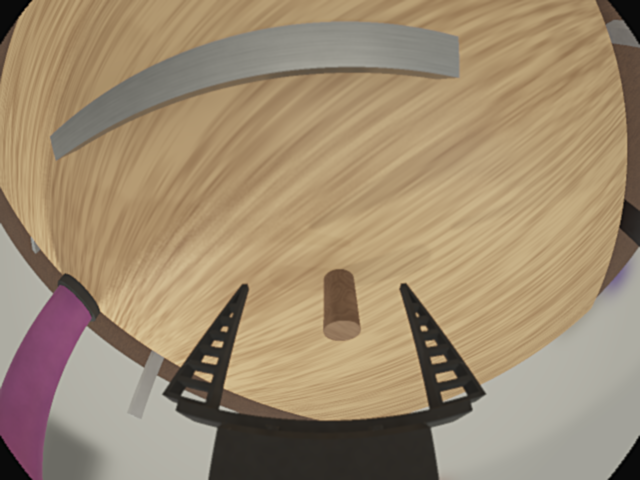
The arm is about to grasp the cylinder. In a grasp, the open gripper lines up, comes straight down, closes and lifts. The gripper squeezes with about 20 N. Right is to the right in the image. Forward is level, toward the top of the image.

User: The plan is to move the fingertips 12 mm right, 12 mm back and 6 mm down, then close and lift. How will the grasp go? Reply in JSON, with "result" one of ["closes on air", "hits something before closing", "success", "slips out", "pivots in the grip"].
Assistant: {"result": "closes on air"}

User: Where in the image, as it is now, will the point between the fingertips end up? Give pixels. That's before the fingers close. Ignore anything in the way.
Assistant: (342, 293)

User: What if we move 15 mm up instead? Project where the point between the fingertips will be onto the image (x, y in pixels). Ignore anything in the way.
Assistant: (324, 307)

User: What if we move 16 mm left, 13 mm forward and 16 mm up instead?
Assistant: (292, 292)

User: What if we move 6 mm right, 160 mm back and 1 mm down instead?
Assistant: (327, 384)

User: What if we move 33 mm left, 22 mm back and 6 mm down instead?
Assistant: (274, 302)

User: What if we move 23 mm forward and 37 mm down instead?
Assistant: (324, 221)

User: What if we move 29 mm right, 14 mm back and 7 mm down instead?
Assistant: (368, 294)
